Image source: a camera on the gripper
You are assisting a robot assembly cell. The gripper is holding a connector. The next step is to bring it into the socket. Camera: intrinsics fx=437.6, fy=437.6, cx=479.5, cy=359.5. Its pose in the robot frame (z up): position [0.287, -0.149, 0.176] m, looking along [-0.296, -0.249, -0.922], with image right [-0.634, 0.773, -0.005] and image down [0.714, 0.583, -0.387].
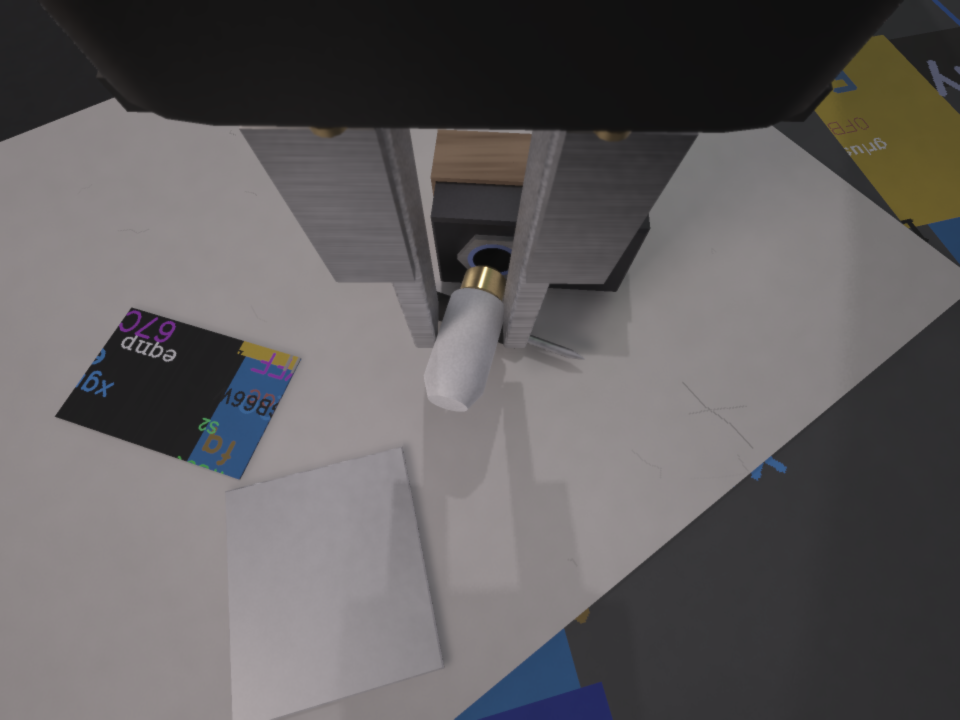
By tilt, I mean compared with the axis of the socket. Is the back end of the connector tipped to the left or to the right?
left
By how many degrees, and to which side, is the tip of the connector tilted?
11° to the right
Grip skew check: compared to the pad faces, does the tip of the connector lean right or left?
Right
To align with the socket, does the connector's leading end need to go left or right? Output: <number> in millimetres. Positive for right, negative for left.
+2.0
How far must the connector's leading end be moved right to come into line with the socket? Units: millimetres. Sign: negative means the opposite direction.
+2.0
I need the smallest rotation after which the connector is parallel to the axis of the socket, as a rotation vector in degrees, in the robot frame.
[-1, 1, 11]
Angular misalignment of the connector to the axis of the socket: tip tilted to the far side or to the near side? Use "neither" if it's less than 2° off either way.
neither
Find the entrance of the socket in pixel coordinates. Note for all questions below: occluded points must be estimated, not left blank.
(493, 260)
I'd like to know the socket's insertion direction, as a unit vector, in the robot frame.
[-0.82, -0.58, 0.00]
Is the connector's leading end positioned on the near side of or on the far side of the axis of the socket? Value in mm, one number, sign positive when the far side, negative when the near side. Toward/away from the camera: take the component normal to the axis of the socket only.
-5.2
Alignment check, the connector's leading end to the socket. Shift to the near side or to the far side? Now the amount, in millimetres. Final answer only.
5.2 mm to the far side
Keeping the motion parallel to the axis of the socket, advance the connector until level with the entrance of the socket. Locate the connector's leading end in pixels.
(489, 252)
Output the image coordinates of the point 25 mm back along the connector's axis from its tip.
(470, 330)
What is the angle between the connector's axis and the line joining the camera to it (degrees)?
56
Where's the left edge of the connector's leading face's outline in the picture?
(473, 271)
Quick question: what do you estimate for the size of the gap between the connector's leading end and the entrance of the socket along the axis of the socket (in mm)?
10.4
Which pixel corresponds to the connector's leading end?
(487, 274)
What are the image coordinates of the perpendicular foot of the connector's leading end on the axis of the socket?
(492, 282)
